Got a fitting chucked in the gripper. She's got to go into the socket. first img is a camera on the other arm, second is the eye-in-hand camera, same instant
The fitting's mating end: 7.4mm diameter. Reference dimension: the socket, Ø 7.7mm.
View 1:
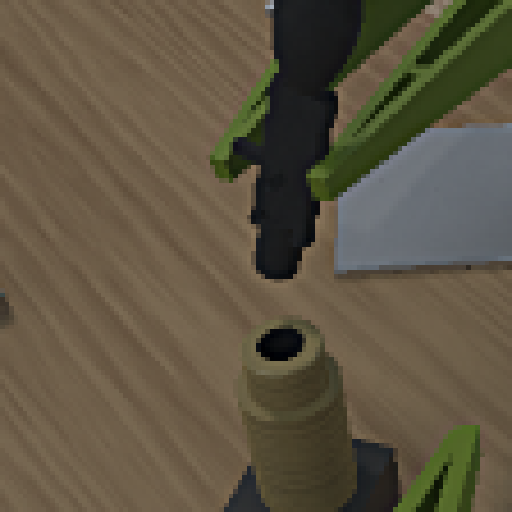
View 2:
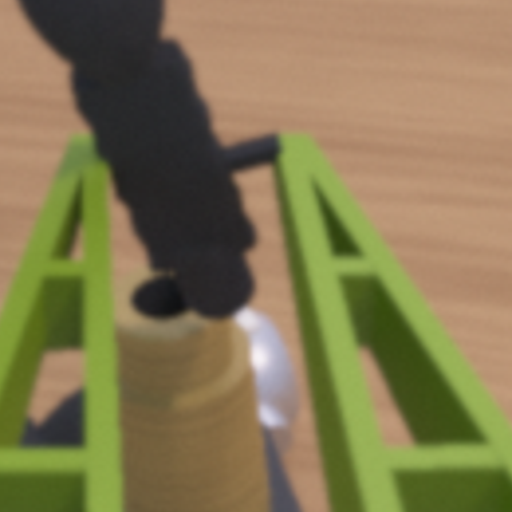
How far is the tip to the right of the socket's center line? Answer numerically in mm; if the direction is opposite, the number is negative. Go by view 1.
+1.5

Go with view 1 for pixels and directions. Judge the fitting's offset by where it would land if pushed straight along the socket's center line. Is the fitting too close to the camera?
No.

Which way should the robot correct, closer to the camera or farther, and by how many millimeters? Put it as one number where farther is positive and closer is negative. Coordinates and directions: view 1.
-10.5 mm

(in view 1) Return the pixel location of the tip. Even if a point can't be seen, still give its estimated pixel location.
(276, 266)

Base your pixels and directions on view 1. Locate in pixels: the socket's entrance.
(280, 344)

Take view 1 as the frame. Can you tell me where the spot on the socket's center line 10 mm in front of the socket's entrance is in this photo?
(271, 296)

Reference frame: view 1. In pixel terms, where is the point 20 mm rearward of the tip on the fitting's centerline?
(292, 161)

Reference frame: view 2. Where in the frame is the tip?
(221, 293)

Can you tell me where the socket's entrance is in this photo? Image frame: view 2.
(165, 296)

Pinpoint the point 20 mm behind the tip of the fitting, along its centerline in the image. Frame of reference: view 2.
(166, 162)

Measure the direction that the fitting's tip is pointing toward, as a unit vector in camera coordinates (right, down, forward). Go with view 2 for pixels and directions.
[0.31, 0.66, 0.68]

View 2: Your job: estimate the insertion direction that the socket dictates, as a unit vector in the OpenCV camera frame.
[0.14, 0.81, 0.57]

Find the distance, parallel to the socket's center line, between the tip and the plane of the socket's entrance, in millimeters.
6.8 mm

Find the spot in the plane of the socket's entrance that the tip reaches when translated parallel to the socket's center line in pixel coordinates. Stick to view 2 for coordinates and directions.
(228, 343)

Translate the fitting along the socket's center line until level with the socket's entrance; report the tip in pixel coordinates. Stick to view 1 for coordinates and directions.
(281, 298)

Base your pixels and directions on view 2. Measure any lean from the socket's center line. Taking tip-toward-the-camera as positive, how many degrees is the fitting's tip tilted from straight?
-9.8 degrees

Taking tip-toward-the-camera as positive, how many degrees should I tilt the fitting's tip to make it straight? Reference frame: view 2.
9.8 degrees
